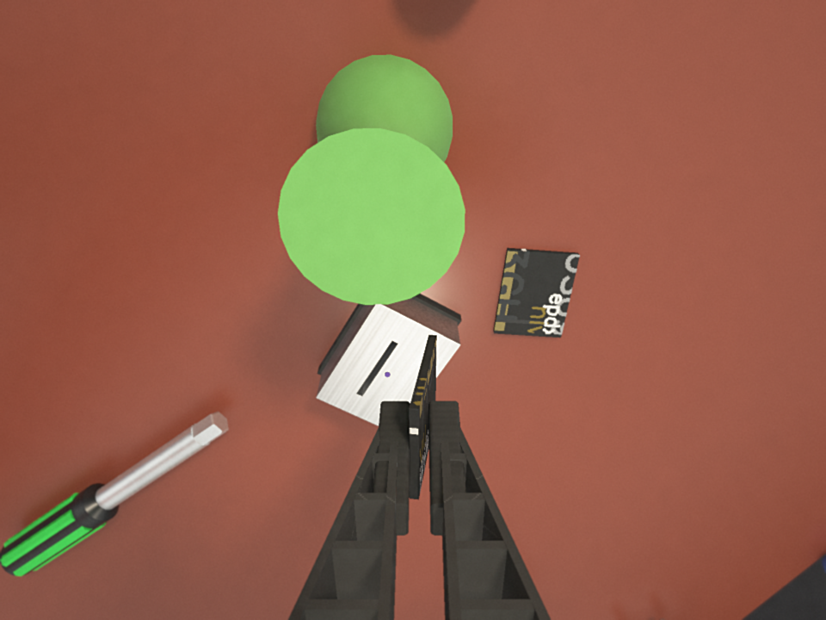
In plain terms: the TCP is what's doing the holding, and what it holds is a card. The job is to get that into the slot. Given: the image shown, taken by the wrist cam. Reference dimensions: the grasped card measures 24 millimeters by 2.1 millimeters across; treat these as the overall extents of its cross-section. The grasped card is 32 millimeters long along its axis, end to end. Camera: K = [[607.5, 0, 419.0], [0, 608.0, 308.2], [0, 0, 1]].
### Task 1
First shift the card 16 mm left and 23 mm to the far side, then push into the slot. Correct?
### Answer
No. Tilt the card's back end 9° right and 3° to the far side, pivoting on its leading end. Roll it 31° clockwise, as seen from its back end. Then make that move, and push it straight in.
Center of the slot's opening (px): [376, 369]
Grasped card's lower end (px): [432, 375]
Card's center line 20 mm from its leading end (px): [421, 422]
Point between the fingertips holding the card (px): [419, 414]
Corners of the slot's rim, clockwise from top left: [392, 340], [398, 343], [362, 396], [356, 393]
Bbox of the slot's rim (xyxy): [356, 340, 398, 396]
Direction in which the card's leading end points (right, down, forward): [0.14, -0.43, 0.89]
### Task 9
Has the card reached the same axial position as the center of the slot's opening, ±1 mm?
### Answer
No
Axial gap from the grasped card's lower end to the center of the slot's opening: 37 mm
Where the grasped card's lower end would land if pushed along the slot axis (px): [427, 307]
